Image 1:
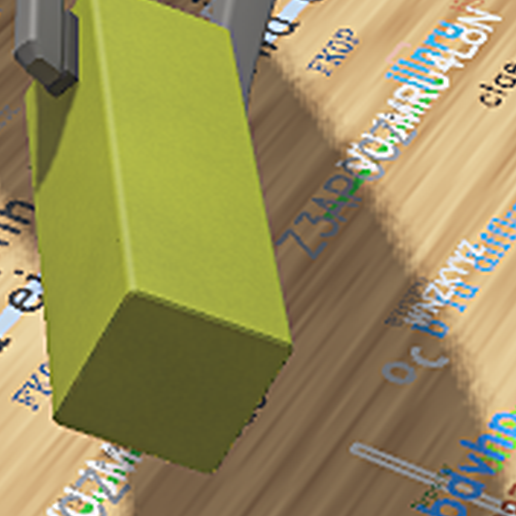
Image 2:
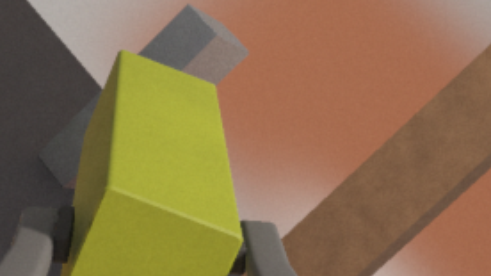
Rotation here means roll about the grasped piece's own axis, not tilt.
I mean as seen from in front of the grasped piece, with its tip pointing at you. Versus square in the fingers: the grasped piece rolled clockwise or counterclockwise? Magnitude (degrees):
Counterclockwise, 18.7°

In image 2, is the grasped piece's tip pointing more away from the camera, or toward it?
Away

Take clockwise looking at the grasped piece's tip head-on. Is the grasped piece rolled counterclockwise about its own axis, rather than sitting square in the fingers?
Yes
